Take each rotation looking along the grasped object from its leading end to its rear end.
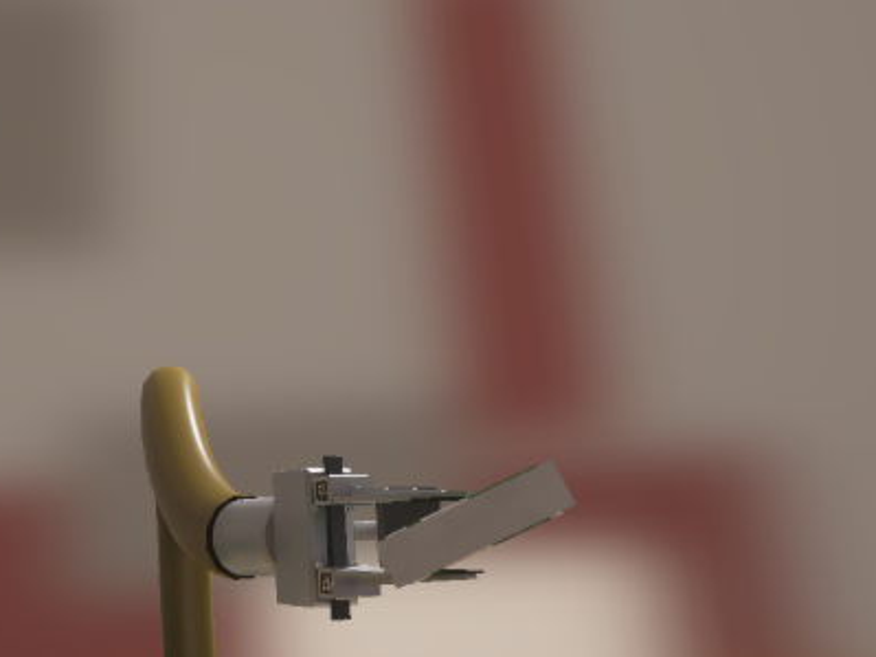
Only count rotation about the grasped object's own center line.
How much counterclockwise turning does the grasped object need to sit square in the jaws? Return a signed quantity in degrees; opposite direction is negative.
-23
